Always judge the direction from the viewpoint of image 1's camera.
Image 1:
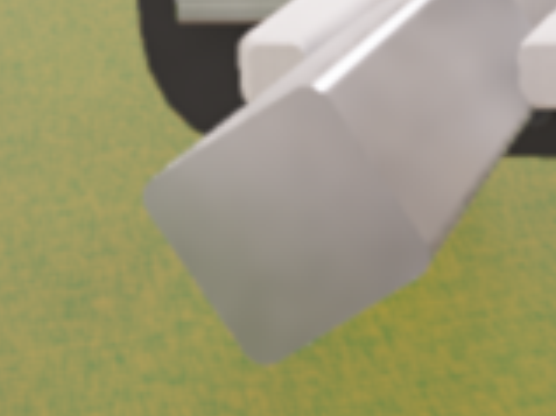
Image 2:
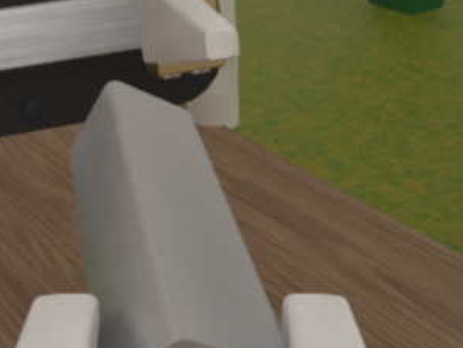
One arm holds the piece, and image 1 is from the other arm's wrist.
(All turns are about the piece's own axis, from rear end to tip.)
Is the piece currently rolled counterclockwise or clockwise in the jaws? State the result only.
Counterclockwise
